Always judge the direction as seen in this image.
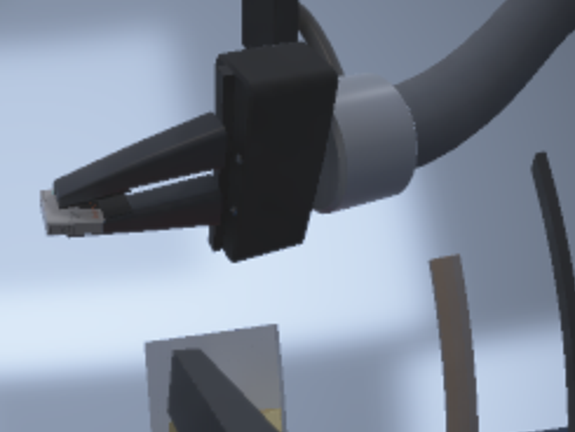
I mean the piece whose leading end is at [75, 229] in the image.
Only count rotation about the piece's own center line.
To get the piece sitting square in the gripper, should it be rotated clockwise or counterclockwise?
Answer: counterclockwise
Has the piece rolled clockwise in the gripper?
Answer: yes
